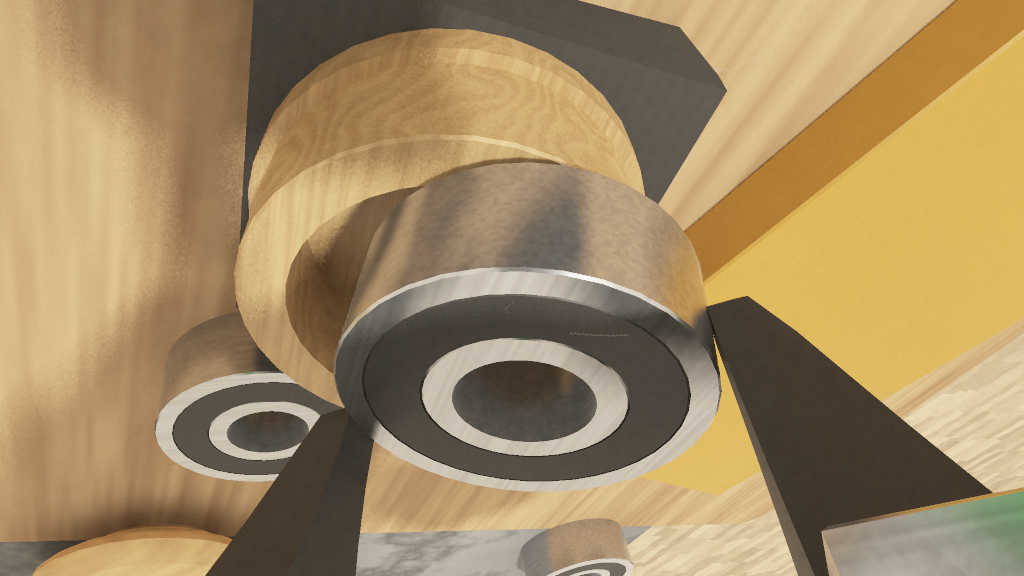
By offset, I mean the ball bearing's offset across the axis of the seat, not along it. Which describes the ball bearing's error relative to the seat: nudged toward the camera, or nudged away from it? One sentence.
It's nudged toward the camera.
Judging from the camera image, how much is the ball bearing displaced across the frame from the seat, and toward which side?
11.2 mm toward the right
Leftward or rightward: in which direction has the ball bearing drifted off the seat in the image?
Rightward
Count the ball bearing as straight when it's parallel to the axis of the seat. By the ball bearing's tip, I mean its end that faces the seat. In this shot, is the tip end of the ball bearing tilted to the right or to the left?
It's tilted to the right.
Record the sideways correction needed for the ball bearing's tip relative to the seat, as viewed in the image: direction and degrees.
Left, 7.1°
